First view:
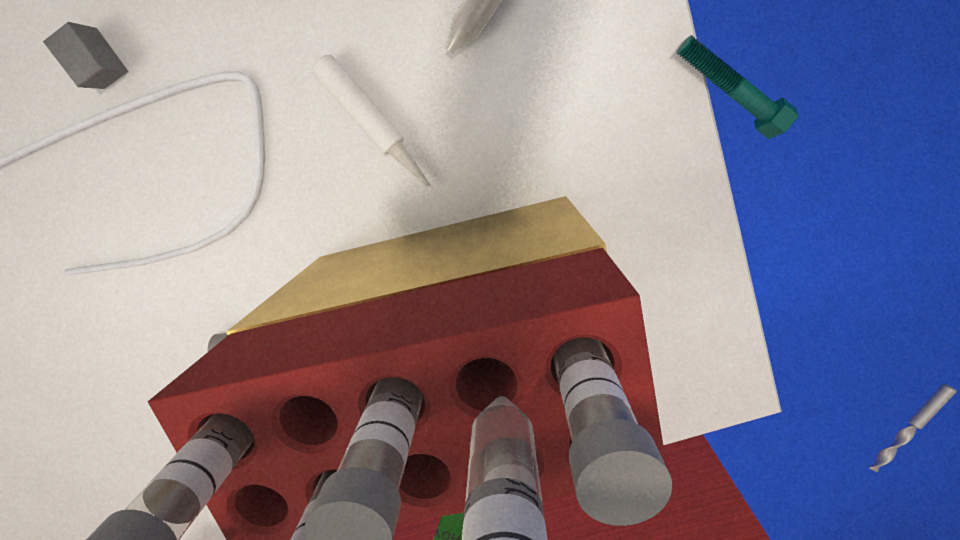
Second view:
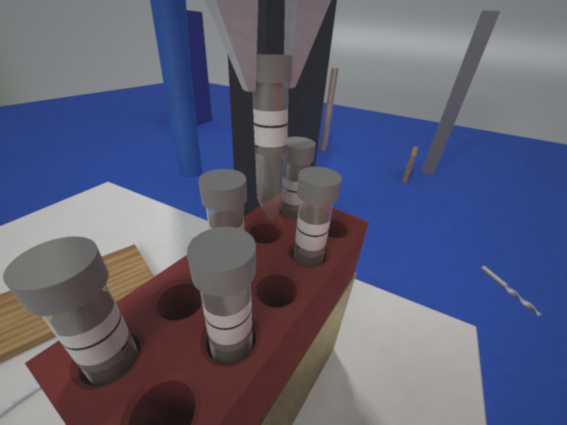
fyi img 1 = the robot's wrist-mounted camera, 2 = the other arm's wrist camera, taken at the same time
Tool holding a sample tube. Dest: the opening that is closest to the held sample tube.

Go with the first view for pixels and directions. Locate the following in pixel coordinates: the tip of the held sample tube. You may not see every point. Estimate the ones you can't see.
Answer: [501, 402]
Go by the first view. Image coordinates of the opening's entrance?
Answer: [486, 388]
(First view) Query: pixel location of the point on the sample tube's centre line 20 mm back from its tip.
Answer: [502, 441]
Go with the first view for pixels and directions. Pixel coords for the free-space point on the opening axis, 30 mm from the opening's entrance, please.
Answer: [483, 451]
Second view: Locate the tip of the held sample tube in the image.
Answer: [271, 218]
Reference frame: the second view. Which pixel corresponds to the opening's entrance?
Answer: [265, 230]
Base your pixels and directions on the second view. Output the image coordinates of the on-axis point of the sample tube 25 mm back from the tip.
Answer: [271, 183]
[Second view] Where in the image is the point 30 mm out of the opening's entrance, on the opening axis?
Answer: [266, 190]
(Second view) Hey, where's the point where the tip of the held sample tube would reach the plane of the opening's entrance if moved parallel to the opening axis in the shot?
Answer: [271, 227]
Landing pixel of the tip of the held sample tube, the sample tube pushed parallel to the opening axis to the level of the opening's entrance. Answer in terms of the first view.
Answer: [501, 388]
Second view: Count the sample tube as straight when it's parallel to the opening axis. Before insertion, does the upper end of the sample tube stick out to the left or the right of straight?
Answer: left
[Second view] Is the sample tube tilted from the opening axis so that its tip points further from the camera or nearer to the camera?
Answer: Nearer
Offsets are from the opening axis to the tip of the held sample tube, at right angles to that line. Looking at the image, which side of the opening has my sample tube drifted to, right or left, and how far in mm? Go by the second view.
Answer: Right, 4.0 mm
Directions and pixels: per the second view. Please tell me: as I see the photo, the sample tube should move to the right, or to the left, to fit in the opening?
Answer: To the left
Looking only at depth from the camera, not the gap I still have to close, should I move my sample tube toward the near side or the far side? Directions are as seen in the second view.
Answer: Toward the near side.
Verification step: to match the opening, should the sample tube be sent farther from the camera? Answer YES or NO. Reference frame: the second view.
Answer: NO
